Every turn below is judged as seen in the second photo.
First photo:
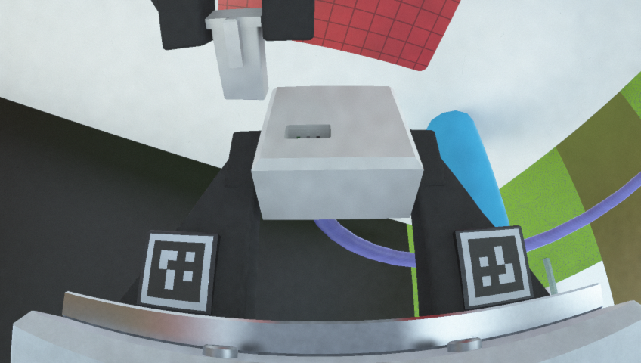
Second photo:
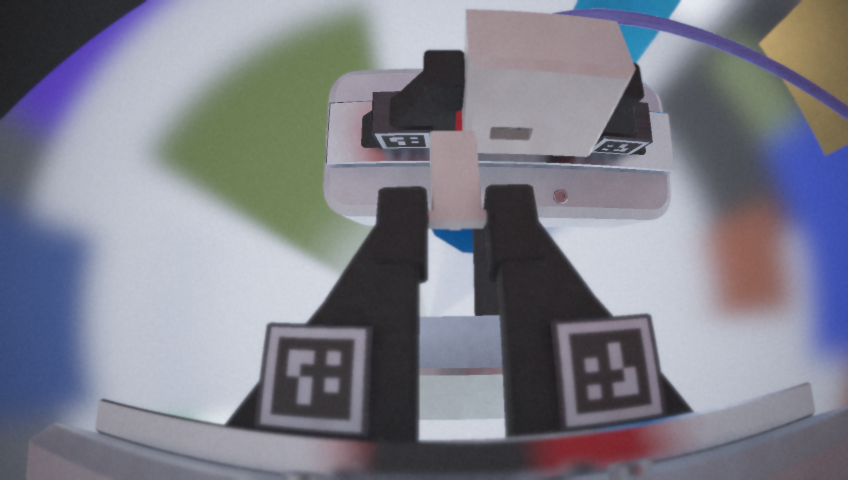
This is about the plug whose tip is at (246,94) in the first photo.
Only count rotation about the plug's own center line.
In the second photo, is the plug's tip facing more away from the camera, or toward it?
away
